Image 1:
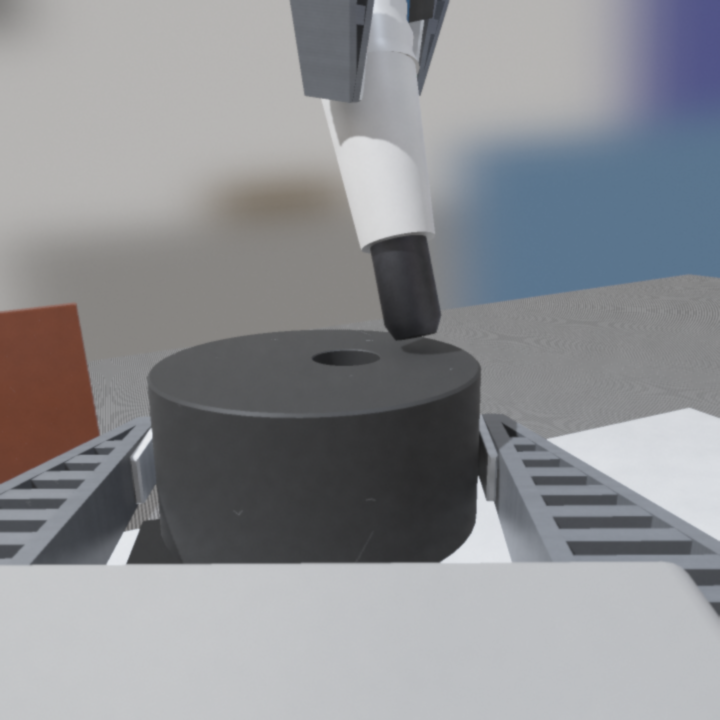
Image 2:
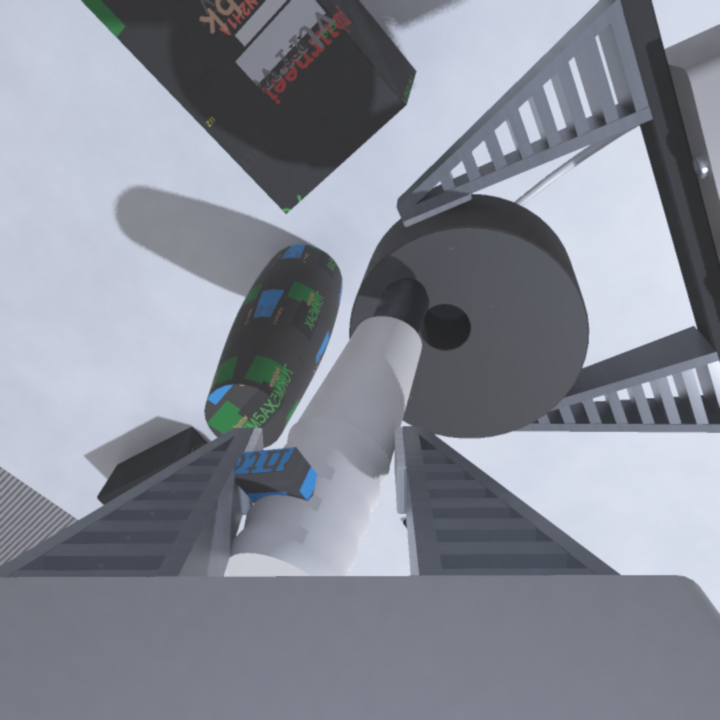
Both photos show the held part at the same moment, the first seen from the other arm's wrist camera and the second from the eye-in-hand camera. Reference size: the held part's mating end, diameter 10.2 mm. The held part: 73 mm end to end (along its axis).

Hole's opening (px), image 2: (444, 327)
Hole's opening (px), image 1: (346, 357)
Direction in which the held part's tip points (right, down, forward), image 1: [0.18, 0.98, -0.04]
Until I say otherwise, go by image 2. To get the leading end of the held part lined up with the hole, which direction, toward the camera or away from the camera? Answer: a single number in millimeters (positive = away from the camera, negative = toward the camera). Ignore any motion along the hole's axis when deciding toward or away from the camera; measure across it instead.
8.9
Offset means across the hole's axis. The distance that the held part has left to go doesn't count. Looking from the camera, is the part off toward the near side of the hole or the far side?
Near side
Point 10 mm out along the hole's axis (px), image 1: (345, 299)
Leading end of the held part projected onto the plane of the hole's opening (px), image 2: (411, 286)
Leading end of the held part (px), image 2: (410, 291)
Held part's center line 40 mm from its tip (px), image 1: (374, 115)
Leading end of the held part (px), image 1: (415, 336)
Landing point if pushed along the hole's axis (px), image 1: (415, 352)
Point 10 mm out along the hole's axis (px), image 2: (442, 347)
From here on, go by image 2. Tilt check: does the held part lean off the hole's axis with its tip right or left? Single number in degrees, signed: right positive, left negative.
9
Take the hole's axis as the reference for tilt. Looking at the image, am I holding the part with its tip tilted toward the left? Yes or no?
No
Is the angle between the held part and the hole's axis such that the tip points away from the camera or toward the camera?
Toward
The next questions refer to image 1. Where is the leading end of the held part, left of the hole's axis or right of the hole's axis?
Right
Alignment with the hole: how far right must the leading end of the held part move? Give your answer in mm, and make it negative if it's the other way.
-12.1
